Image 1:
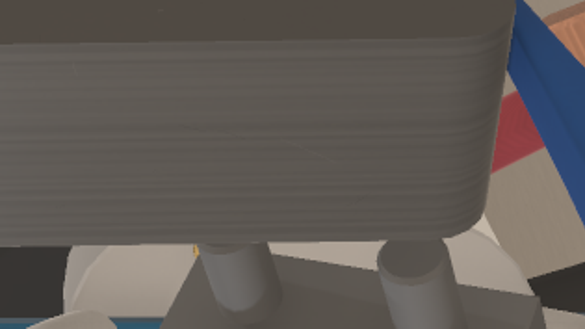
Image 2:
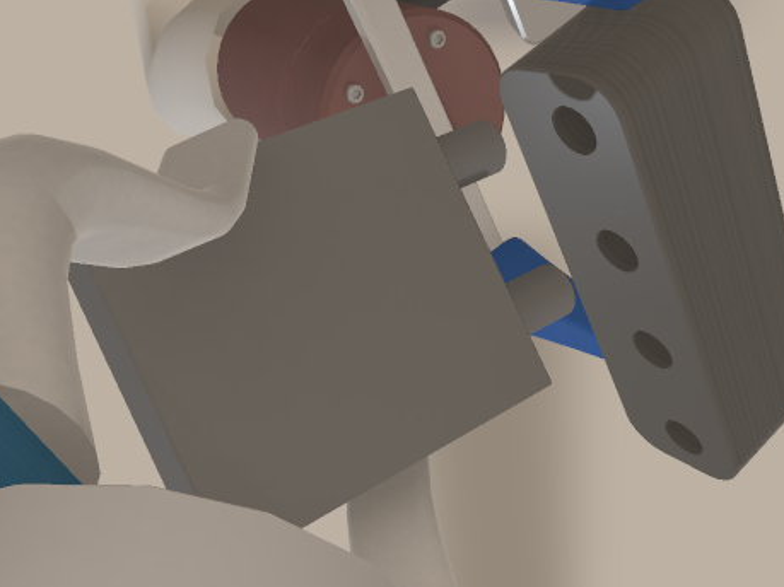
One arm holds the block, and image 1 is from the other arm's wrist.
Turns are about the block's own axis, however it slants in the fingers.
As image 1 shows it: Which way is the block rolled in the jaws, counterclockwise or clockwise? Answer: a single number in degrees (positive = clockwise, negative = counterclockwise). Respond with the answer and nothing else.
29
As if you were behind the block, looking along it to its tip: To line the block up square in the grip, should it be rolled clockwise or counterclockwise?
Clockwise
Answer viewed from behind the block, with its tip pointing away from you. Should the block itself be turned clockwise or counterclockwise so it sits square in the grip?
Clockwise
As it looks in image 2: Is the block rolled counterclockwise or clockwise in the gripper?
Counterclockwise
